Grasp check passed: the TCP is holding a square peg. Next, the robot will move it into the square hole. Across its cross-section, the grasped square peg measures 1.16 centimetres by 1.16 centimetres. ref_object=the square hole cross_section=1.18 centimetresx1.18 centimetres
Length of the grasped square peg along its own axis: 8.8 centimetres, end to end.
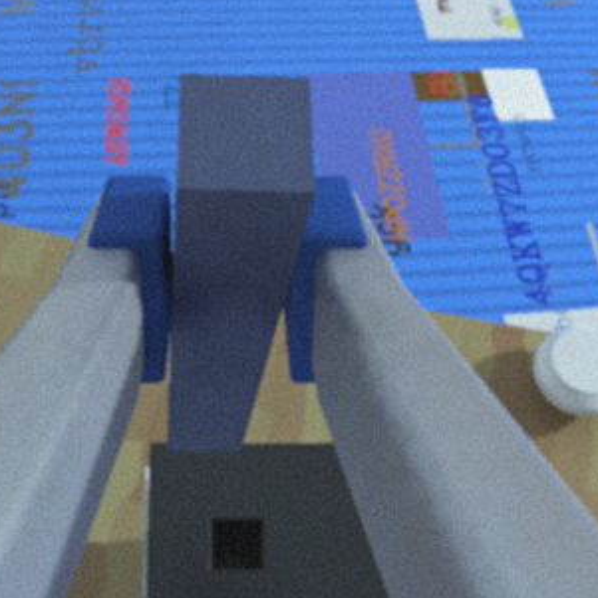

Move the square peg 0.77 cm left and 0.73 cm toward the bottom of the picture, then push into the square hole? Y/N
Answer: No. That move goes the wrong way. Tilt the square peg's rear end 2° left, pivoting on its tip. Shift the square peg 0.77 cm right and 0.73 cm toward the bottom of the picture. Then push it straight in.

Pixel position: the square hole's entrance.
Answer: (237, 544)

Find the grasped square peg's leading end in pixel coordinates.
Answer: (204, 416)

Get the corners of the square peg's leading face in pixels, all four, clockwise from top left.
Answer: (168, 381), (240, 382), (240, 451), (166, 449)

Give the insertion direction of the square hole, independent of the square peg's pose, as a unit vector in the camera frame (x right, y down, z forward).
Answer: [-0.02, 0.55, 0.83]

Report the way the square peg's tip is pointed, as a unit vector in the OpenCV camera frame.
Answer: [-0.06, 0.55, 0.83]

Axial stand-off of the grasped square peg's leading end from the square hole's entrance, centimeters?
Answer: Can't tell exactly from nearly end-on: roughly 7.60 to 10.30 cm. A side view would help.

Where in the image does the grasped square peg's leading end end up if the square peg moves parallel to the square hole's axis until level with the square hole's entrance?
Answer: (203, 513)

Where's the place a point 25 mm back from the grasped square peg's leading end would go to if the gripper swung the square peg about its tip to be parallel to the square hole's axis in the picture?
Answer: (204, 366)

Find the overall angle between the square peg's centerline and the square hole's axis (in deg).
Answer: 2
